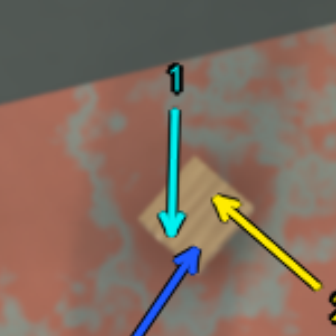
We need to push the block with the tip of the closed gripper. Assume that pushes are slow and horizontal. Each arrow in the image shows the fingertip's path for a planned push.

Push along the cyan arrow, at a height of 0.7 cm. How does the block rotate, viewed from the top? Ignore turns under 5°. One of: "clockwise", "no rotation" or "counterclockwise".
counterclockwise
